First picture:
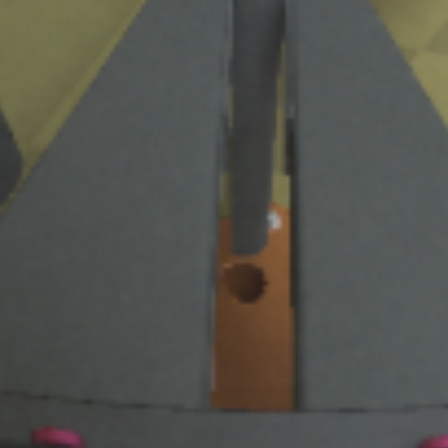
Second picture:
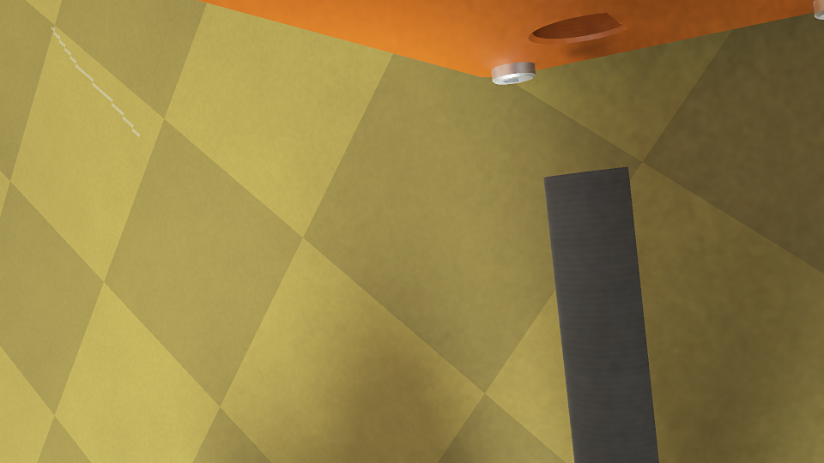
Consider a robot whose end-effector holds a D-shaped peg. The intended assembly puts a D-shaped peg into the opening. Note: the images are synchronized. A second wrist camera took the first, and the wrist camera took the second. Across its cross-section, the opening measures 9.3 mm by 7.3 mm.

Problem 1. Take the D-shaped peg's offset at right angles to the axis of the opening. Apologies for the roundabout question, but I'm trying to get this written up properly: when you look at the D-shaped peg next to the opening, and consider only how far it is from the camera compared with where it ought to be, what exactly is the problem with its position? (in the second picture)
It's too far from the camera
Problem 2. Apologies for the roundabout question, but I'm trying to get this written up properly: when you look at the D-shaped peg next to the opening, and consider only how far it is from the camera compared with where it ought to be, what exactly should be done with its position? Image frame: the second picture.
Move it closer to the camera
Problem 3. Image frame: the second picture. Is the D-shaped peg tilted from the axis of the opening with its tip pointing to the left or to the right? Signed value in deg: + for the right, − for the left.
0
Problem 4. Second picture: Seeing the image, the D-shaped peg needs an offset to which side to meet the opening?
The right
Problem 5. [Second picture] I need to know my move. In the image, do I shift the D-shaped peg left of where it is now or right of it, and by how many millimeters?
Right of it, 0.7 mm
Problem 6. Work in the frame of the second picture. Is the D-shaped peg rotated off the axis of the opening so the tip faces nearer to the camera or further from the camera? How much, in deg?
0 degrees
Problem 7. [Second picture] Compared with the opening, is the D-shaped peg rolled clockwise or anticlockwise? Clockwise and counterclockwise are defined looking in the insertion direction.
clockwise
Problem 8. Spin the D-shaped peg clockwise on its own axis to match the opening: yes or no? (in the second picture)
no
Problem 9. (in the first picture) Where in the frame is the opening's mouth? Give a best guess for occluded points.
[242, 281]
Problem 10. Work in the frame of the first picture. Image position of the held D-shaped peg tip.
[244, 237]
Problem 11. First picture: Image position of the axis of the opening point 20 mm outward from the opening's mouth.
[245, 230]
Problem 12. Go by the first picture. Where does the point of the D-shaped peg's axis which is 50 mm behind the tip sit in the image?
[250, 69]
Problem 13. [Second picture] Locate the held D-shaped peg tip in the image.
[589, 172]
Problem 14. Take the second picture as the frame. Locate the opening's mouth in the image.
[583, 29]
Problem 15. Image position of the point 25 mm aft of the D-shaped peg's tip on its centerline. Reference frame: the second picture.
[616, 425]
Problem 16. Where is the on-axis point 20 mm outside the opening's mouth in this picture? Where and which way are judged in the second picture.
[605, 245]
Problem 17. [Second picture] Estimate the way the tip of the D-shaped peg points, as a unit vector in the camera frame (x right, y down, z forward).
[-0.12, -0.99, -0.03]
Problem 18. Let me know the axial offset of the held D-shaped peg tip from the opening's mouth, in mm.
13.0 mm
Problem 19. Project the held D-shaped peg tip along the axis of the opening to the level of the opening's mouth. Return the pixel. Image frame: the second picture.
[576, 37]
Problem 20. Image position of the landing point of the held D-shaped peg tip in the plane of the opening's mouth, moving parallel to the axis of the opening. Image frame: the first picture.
[242, 269]
